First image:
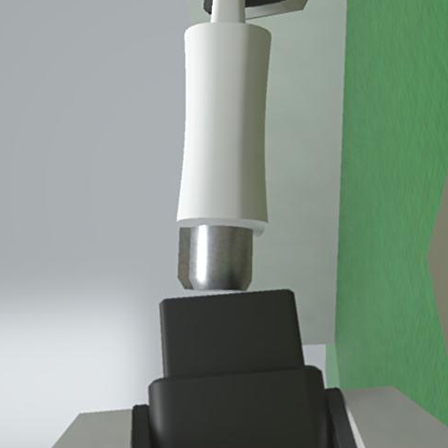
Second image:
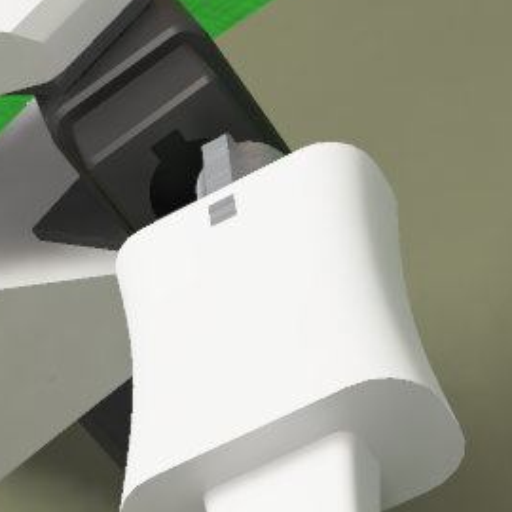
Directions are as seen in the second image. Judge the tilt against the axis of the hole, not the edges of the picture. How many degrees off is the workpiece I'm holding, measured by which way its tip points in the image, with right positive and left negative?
10°
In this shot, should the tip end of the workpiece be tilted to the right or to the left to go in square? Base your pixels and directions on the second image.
It should be tilted to the left.
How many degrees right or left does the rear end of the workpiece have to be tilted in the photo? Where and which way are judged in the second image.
10° right.
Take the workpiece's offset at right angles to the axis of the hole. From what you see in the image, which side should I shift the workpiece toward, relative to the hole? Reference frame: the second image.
The left
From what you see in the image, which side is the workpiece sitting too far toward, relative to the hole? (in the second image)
The right
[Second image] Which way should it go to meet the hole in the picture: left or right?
Left
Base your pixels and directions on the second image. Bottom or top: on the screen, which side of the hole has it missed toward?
top
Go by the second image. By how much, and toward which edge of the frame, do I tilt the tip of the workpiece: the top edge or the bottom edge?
14° toward the bottom edge
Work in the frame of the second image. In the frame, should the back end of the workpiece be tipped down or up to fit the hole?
up
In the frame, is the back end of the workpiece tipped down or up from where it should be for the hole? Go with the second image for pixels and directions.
down
